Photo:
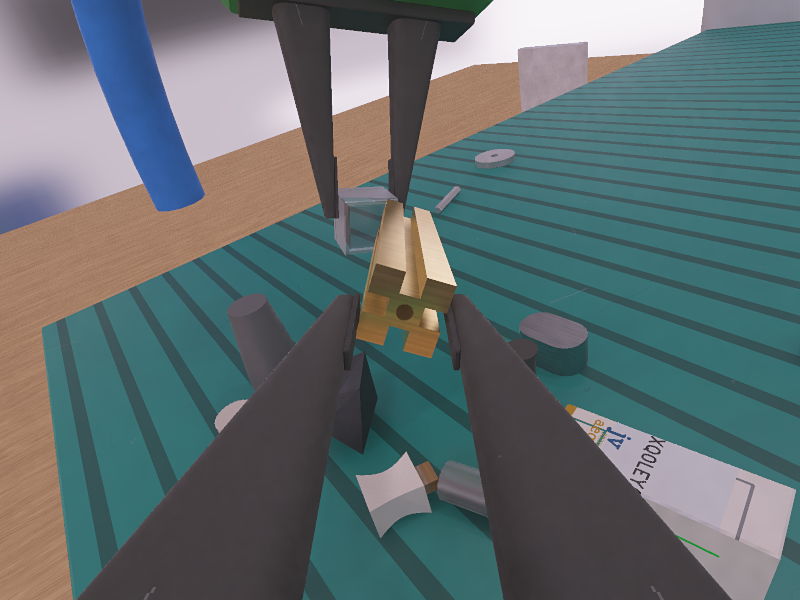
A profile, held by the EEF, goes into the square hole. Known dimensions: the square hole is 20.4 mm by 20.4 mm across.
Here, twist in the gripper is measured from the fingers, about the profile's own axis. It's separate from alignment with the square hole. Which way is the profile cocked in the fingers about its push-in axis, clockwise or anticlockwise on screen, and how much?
clockwise, 16.8°
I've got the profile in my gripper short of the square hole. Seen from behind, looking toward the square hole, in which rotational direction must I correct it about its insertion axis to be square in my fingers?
Counter-clockwise
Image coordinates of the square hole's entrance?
x=371, y=227
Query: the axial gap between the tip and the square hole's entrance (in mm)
13.3 mm
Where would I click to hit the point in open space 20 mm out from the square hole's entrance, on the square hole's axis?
x=383, y=241
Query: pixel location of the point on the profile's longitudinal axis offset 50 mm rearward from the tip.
x=402, y=253
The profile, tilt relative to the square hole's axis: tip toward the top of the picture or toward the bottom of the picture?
Down
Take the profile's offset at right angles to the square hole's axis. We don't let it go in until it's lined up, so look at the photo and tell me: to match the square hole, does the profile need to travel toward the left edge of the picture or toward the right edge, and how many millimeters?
Toward the left edge, 10.9 mm
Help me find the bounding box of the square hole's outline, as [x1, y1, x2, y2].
[350, 205, 392, 249]
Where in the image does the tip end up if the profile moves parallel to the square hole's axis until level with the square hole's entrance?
x=393, y=217
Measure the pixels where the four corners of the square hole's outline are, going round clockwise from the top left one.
x=350, y=207, x=392, y=205, x=391, y=246, x=351, y=249
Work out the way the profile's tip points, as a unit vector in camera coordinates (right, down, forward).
[0.00, -0.34, 0.94]
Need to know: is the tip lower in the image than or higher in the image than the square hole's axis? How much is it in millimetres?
Higher, 3.7 mm
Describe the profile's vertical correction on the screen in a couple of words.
Move it down
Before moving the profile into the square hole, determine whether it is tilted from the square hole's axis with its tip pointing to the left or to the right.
Right
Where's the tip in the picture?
x=402, y=226
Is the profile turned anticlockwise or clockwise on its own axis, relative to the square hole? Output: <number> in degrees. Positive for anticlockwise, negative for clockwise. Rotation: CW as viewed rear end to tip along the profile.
-15.8
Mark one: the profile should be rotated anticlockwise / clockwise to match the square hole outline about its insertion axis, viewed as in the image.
anticlockwise
